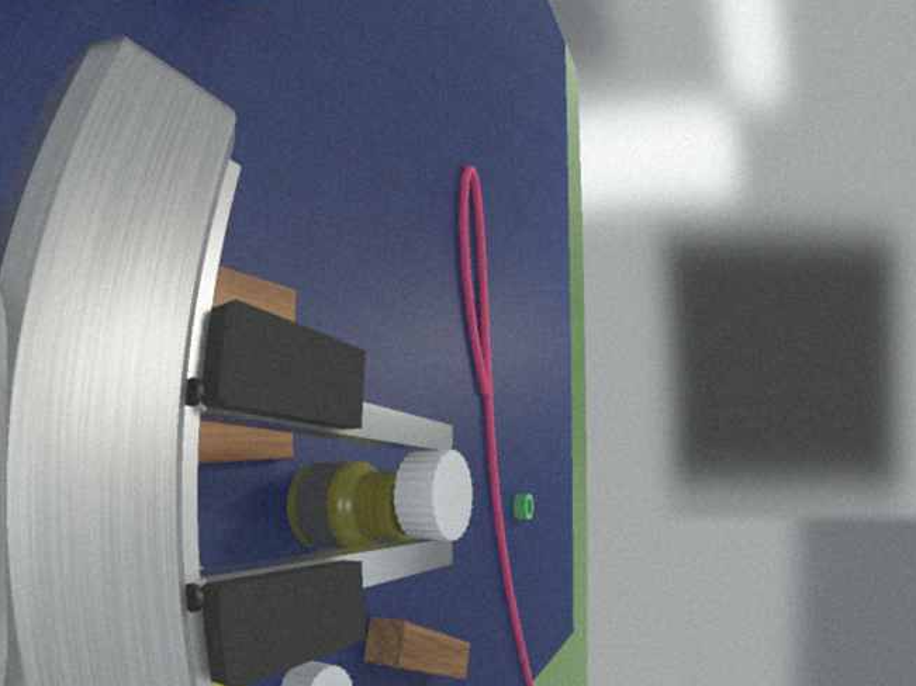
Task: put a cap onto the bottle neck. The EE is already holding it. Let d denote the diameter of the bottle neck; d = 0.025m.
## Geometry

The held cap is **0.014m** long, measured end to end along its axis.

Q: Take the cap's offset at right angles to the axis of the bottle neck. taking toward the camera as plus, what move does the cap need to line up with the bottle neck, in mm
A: -4.7 mm
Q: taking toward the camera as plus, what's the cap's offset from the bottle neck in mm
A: +4.7 mm
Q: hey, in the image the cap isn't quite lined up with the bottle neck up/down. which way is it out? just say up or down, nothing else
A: up
